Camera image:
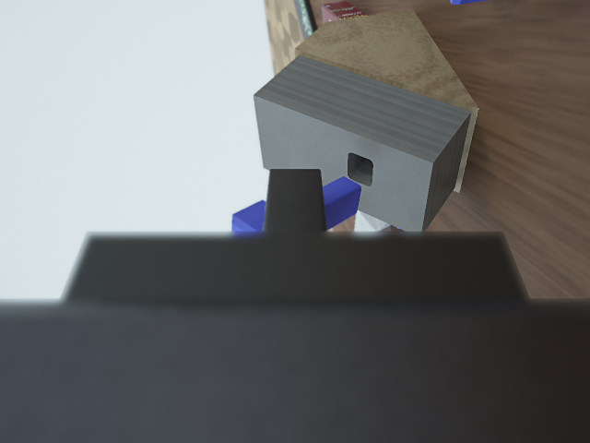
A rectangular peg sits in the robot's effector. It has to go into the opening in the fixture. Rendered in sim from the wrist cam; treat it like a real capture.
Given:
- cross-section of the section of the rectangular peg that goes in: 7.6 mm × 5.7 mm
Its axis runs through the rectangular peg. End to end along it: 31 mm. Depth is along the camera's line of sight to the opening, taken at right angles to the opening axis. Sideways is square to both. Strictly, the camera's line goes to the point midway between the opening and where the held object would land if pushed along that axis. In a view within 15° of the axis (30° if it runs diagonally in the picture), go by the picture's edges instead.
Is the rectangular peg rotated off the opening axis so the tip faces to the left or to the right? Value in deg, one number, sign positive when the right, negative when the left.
15
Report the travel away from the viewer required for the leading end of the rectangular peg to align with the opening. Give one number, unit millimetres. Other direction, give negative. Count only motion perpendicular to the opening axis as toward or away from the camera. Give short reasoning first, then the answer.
Tip at (349,195), opening at (360,169)
Gap along the axis ≈ 10.6 mm
Pushed straight in, it lands at (372,166)
Its miss has a component of 10.6 px toward the viewer
Scale that way ≈ 2.8 px/mm
Offset = 10.6 / 2.8 = 3.8 mm
Answer: 3.8
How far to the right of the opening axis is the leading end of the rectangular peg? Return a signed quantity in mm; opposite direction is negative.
1.8
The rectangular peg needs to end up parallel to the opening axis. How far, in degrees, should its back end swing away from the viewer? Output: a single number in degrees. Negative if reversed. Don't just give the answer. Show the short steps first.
Tip at (349,195)
10 mm back along its center line: (319,211)
If it were straight, that would be at (324,224)
The difference has a component of 4.3 px toward the viewer
At about 2.63 px/mm, that's 4.3 / 2.63 = 1.6 mm
Its back end leans asin(1.6 / 10) = 9° that way, so its tip points away from the viewer
Answer: 9
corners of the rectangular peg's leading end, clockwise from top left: (341,175), (362,186), (356,215), (336,203)
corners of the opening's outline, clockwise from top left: (347,150), (373,161), (371,188), (347,177)
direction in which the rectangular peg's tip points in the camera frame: [0.68, -0.37, 0.63]
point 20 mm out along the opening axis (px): (313,224)
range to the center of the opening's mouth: 13.3 cm
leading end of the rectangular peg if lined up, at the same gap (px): (336,197)
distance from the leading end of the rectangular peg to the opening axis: 4.2 mm
